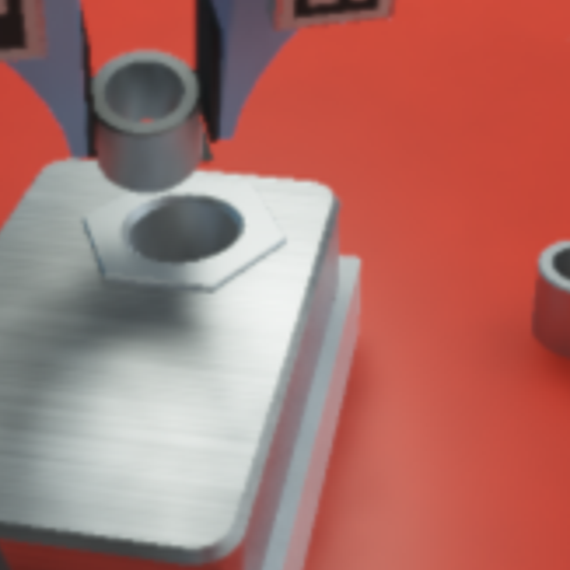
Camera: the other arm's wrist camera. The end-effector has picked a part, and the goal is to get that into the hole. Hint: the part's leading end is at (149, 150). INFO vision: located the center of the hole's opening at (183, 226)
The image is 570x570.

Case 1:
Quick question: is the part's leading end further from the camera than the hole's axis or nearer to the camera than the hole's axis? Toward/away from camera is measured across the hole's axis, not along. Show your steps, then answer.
Lower end at (149, 150), hole at (183, 226)
Gap along the axis ≈ 12.5 mm
Pushed straight in, it lands at (153, 214)
Its miss has a component of 14.4 px further from the camera
Scale that way ≈ 3.34 px/mm
Offset = 14.4 / 3.34 = 4.3 mm
Final answer: Further
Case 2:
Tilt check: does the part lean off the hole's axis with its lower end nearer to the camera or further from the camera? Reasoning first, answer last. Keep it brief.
If it were straight, the part would be seen about 59° from end-on
It's seen about 37° from end-on
Its rear end leans 59 - 37 = 22° nearer to the camera, so its lower end points further from the camera
Final answer: Further
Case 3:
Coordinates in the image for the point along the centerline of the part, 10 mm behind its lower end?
(146, 112)
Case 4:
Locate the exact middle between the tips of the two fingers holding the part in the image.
(147, 122)
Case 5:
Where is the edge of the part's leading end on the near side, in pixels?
(151, 193)
